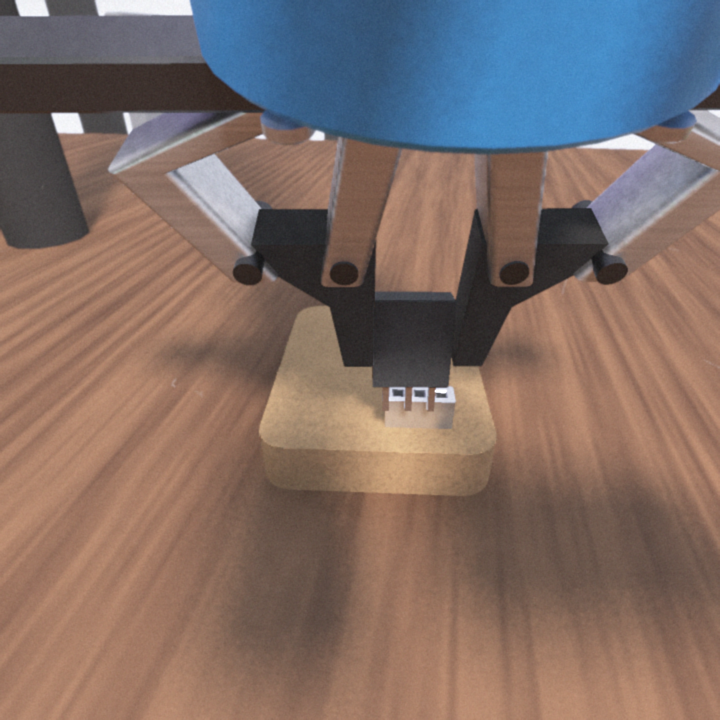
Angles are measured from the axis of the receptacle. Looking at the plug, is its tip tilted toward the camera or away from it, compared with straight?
toward
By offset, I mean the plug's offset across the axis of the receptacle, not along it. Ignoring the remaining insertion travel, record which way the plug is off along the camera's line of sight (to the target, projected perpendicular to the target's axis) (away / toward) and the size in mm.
Toward, 6.7 mm
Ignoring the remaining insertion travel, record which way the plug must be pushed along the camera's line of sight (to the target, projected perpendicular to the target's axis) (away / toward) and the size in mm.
Away, 6.7 mm
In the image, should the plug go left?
No
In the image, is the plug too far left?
Yes
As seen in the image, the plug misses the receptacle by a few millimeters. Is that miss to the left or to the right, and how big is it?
To the left, 2.5 mm
